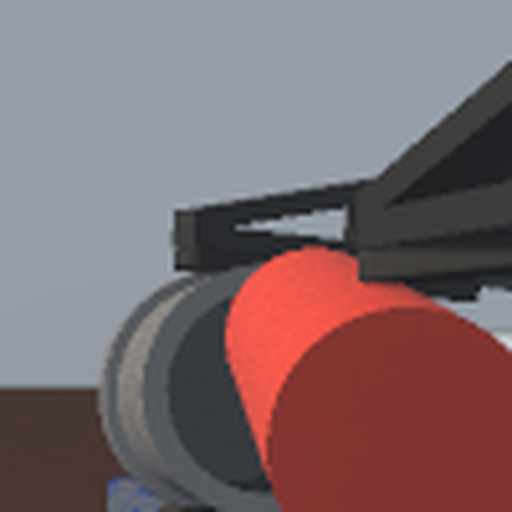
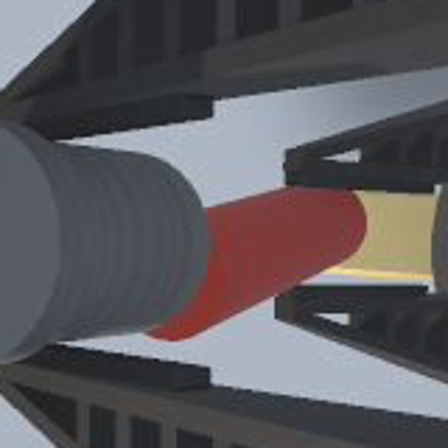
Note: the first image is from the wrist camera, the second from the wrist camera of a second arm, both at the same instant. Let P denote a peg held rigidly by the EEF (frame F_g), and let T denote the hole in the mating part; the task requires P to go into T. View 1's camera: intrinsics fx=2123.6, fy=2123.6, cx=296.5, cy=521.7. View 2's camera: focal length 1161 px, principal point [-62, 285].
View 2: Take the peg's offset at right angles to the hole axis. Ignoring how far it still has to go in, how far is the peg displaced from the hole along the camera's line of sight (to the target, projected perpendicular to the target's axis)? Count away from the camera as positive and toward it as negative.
-2.8 mm

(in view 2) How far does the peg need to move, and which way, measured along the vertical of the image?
4.9 mm toward the top

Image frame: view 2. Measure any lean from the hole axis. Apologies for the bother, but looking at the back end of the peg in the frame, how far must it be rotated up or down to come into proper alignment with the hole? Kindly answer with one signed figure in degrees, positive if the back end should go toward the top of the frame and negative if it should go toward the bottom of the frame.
-7.2°

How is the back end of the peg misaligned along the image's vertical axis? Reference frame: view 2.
Tilted up

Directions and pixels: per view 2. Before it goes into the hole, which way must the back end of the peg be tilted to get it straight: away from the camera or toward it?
The back end must be tilted 4.6° toward the camera.

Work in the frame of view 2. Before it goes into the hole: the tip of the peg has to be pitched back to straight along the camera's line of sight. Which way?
Away from the lens

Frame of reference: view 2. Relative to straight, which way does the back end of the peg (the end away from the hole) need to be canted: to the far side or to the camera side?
Camera side
